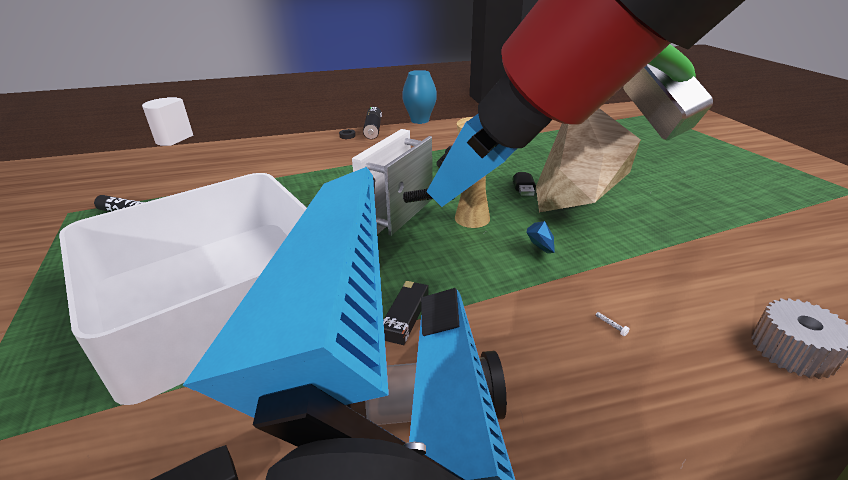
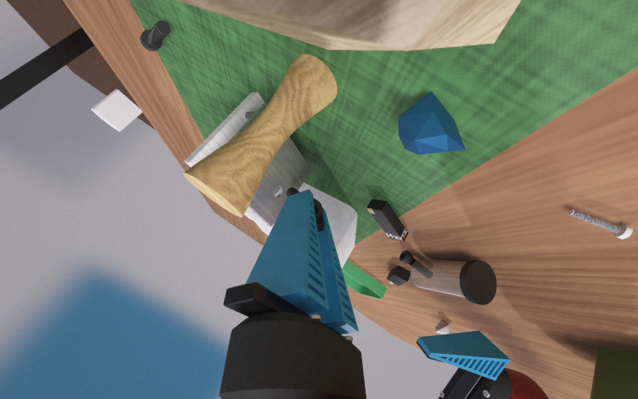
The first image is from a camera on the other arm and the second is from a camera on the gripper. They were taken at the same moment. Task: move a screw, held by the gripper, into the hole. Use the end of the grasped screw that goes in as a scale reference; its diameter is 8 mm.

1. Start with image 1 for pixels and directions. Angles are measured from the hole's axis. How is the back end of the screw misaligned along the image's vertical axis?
Tilted up
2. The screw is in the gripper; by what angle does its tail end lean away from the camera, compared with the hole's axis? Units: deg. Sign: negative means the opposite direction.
1
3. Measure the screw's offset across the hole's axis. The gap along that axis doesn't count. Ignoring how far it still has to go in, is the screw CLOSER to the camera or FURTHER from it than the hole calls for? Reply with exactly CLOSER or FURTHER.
CLOSER
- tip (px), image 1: [405, 197]
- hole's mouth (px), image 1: [400, 187]
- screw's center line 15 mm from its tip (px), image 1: [424, 194]
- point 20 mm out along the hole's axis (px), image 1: [425, 193]
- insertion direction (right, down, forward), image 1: [-0.87, -0.26, 0.41]
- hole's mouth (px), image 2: [277, 191]
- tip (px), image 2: [291, 192]
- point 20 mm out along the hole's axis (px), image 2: [297, 197]
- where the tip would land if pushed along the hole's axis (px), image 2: [285, 190]
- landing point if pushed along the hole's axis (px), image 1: [397, 195]
